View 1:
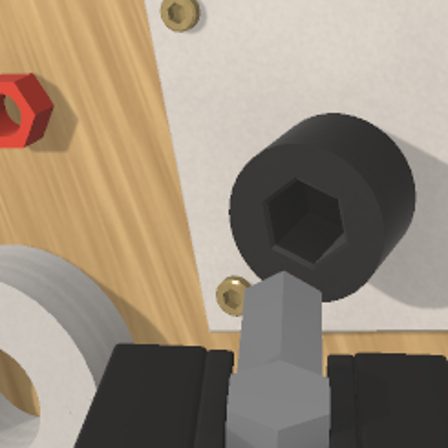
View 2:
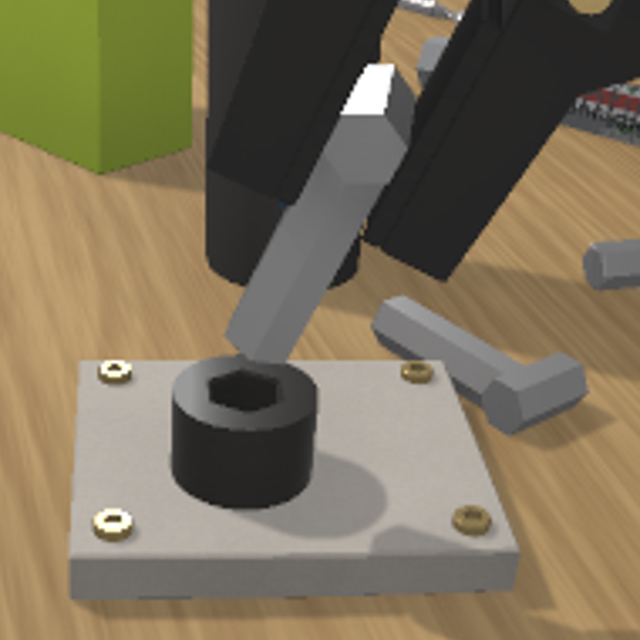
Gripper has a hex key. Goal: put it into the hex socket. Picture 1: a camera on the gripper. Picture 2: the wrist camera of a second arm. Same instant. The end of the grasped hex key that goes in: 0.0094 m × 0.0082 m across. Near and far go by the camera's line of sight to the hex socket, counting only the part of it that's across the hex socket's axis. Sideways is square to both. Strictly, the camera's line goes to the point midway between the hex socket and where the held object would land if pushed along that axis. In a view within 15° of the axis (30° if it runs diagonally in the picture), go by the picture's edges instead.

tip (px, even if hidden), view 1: (282, 307)
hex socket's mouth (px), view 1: (304, 223)
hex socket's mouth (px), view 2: (245, 390)
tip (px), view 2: (255, 343)
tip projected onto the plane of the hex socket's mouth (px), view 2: (252, 413)
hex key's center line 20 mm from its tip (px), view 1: (278, 422)
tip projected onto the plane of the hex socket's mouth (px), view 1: (316, 269)
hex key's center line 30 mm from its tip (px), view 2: (362, 144)
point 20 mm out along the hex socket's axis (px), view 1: (230, 296)
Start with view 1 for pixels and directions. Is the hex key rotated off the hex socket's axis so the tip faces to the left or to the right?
left
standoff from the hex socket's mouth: 10 mm
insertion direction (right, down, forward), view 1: [0.37, -0.16, 0.91]
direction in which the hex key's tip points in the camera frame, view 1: [0.01, -0.25, 0.97]
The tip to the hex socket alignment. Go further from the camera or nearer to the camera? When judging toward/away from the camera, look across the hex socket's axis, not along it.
nearer
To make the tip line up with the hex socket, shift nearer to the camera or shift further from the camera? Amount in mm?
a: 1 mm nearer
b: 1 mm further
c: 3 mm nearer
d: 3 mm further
c
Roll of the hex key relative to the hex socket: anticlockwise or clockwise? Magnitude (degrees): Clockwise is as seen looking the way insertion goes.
clockwise, 14°
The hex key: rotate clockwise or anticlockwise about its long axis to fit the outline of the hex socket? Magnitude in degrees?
anticlockwise, 14°
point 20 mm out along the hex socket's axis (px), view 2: (252, 251)
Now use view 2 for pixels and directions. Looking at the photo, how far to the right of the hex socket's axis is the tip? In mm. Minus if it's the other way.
1
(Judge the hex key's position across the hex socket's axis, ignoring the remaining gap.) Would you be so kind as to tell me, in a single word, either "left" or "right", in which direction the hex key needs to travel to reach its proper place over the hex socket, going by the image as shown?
left
